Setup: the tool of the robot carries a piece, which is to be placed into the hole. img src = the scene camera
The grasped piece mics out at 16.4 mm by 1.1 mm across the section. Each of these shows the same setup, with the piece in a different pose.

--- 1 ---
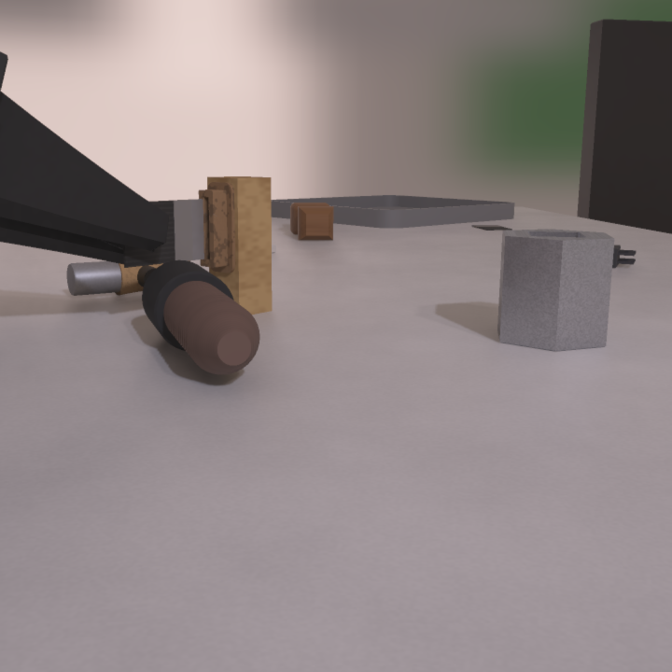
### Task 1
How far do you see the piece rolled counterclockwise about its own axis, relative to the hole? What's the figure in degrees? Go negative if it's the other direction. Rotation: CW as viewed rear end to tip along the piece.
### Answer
0

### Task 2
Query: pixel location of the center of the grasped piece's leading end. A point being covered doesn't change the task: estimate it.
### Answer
[202, 229]

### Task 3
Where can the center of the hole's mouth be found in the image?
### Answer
[206, 228]

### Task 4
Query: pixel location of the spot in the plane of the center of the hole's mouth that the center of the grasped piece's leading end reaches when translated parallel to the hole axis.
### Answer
[206, 228]

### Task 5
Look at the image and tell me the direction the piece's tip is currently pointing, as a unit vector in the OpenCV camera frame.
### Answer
[0.65, -0.15, 0.74]

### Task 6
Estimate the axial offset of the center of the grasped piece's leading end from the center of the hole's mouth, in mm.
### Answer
1.5

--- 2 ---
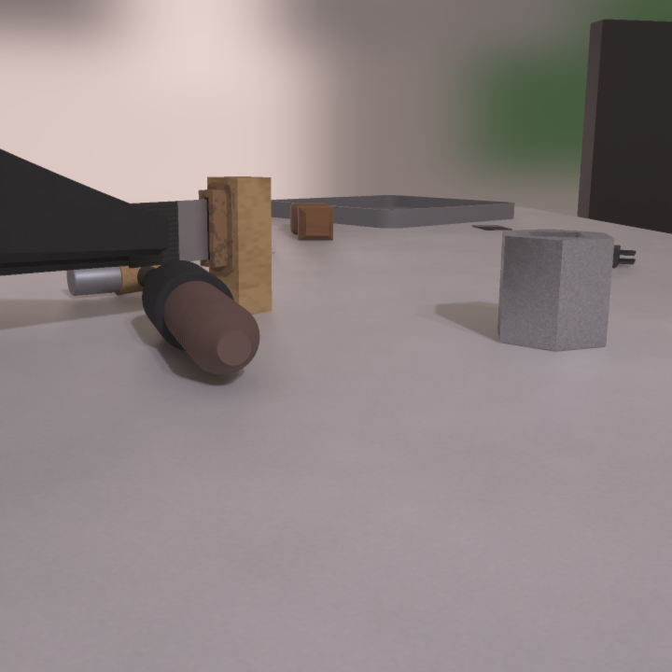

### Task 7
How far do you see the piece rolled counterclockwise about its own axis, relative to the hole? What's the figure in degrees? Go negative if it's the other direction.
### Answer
0

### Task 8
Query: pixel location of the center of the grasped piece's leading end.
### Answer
[206, 229]

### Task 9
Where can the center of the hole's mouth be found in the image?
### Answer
[206, 228]

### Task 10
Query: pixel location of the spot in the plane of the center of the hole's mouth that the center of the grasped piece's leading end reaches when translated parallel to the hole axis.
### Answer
[206, 229]

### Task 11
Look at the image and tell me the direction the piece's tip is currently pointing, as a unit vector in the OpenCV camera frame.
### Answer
[0.65, -0.16, 0.75]

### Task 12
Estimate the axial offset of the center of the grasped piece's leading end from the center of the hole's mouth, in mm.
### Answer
0.2

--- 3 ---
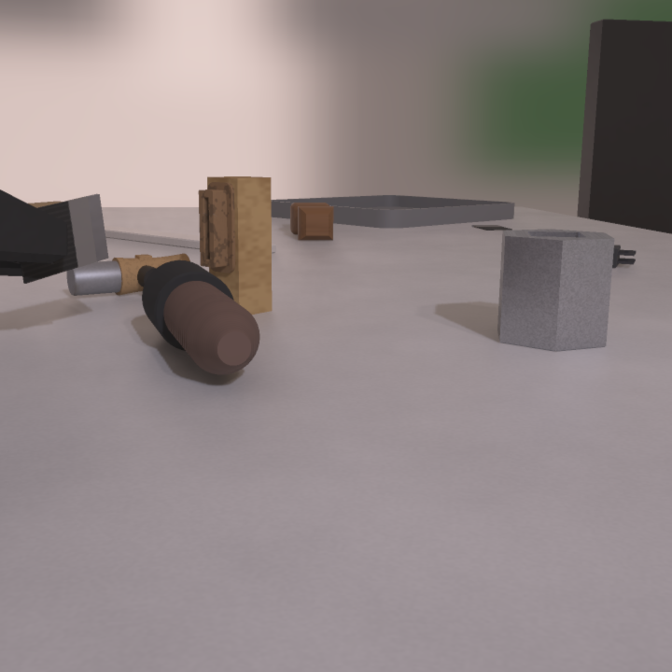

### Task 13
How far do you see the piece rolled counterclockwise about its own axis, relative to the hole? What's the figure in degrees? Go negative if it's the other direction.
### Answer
-1

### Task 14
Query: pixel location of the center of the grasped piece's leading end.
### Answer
[102, 226]

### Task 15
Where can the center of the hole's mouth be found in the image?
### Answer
[206, 228]

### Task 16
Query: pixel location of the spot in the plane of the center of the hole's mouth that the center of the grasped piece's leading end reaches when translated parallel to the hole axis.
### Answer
[194, 219]

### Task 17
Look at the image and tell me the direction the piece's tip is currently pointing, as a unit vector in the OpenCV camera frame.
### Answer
[0.53, -0.30, 0.79]

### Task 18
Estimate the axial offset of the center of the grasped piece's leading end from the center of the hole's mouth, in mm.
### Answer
30.1

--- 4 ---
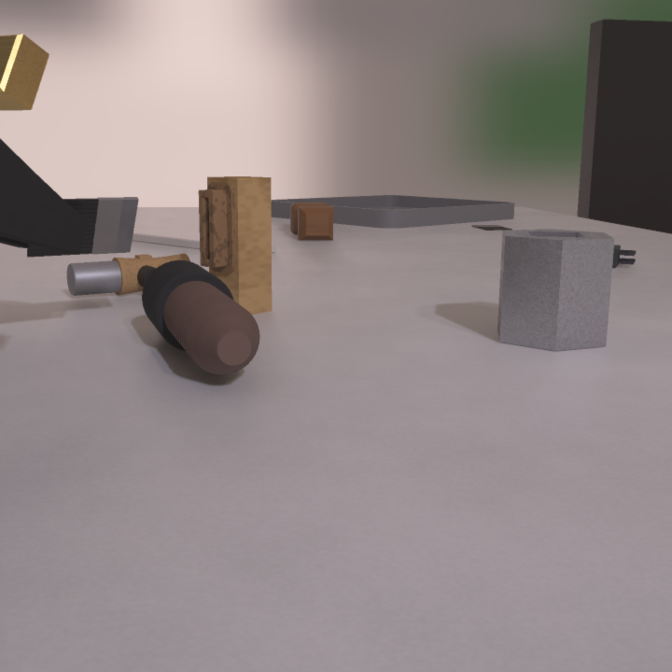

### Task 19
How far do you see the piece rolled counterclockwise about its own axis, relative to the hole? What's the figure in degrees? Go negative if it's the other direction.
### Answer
-30

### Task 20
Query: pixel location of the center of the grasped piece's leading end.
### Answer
[133, 225]

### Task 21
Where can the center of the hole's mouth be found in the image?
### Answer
[206, 228]

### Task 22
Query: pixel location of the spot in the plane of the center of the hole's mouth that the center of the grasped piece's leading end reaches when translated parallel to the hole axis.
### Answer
[203, 220]

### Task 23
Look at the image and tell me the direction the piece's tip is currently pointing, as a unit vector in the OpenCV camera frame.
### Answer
[0.85, -0.10, 0.52]

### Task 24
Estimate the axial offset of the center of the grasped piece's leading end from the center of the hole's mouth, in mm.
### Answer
23.2

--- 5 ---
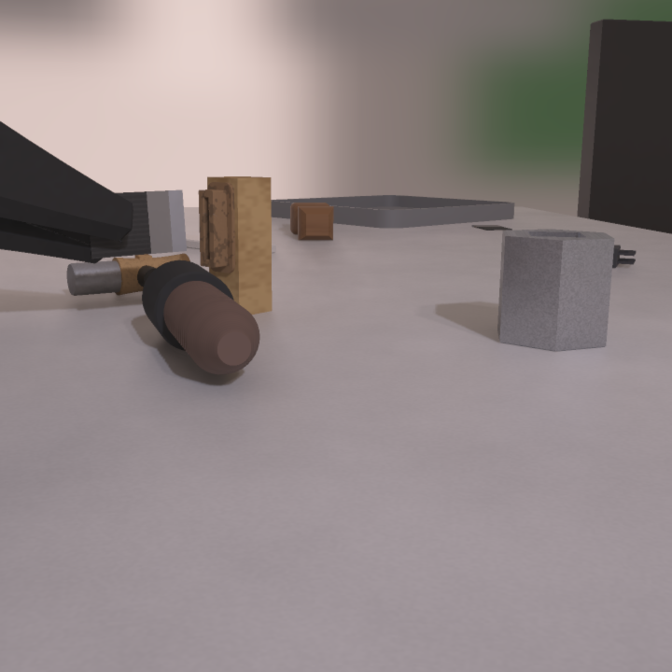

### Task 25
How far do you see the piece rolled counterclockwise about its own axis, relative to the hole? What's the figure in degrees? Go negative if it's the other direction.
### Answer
3

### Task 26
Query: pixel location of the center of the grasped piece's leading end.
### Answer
[183, 220]

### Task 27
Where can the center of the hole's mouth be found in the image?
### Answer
[206, 228]

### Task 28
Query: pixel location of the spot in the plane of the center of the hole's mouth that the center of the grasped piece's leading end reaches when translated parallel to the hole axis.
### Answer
[202, 219]

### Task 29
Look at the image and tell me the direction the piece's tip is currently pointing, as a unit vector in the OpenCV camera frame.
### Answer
[0.85, -0.13, 0.51]

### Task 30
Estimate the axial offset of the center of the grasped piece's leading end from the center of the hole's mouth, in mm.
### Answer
6.7

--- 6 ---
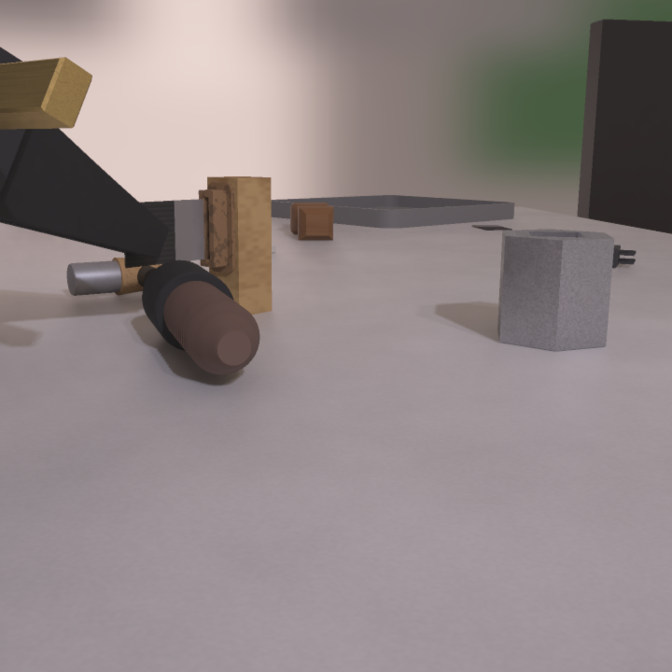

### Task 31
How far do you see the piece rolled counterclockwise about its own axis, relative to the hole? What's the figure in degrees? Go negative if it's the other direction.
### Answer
0

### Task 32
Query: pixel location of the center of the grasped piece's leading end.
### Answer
[202, 229]

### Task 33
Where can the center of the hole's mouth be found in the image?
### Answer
[206, 228]

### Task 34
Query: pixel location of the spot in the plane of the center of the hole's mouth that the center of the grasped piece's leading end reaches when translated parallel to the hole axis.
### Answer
[206, 228]

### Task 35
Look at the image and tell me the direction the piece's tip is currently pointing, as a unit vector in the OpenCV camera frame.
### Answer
[0.65, -0.16, 0.75]

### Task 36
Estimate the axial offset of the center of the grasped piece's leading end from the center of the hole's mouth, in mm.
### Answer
1.4

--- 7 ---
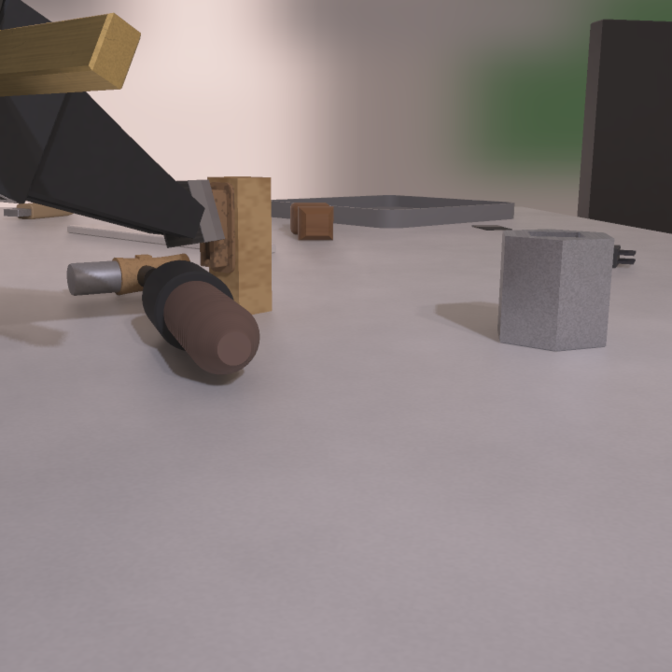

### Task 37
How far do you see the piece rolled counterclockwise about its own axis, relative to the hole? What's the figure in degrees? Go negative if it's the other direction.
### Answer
17

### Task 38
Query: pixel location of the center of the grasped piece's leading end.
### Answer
[215, 209]

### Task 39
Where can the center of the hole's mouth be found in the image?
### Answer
[206, 228]

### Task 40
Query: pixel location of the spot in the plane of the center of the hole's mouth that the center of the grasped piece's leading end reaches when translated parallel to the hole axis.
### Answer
[218, 209]

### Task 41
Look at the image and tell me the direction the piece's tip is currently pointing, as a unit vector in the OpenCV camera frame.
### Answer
[0.40, -0.18, 0.90]

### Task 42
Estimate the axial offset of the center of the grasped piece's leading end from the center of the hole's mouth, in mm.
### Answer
1.1

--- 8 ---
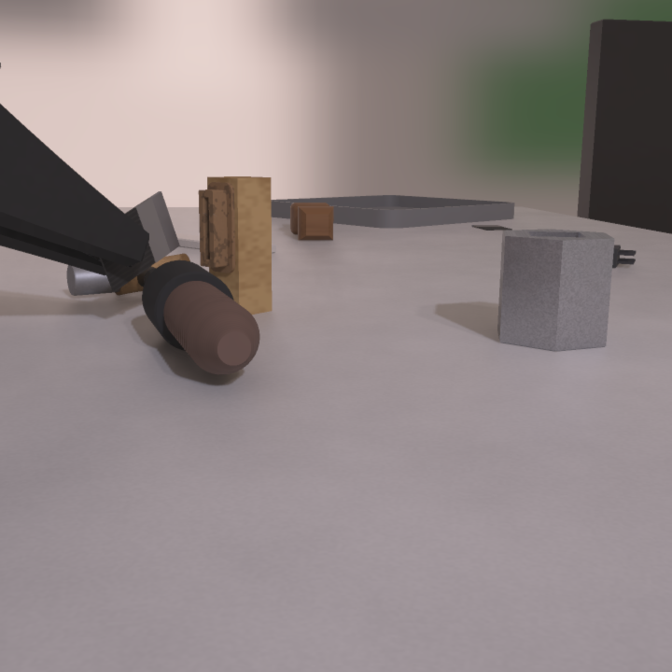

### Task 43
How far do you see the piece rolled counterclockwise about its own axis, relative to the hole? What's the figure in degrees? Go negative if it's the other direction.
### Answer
-1

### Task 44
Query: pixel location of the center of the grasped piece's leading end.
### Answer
[169, 219]

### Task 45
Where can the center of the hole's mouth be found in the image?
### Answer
[206, 228]

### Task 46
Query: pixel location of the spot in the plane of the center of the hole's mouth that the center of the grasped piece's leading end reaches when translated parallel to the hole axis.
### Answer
[189, 217]

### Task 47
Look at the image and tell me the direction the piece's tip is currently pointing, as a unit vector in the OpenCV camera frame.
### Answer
[0.53, -0.53, 0.66]

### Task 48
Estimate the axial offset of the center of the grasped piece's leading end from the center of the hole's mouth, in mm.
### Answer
7.2
